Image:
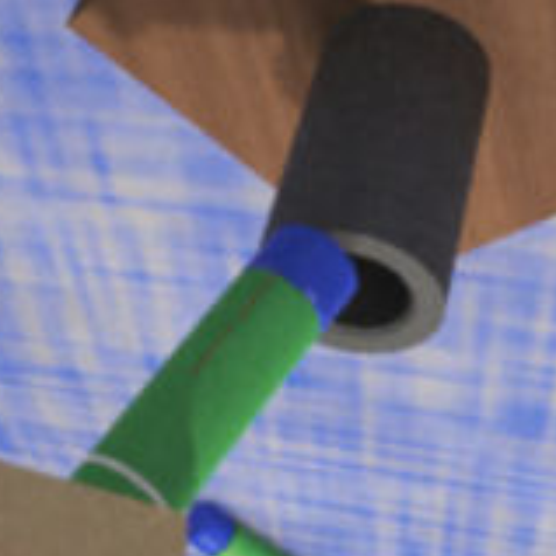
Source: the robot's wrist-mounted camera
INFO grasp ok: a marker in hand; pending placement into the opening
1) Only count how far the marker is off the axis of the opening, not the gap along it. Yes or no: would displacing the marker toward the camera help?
No

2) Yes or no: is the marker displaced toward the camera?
Yes

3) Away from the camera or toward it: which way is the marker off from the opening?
toward

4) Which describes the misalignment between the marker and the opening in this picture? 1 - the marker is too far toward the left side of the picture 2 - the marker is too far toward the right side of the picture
1

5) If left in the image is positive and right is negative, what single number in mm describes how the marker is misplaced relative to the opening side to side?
+4.9 mm

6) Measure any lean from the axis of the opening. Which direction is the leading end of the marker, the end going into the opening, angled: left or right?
right

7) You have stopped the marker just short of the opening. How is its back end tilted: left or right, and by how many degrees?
Left, 20°
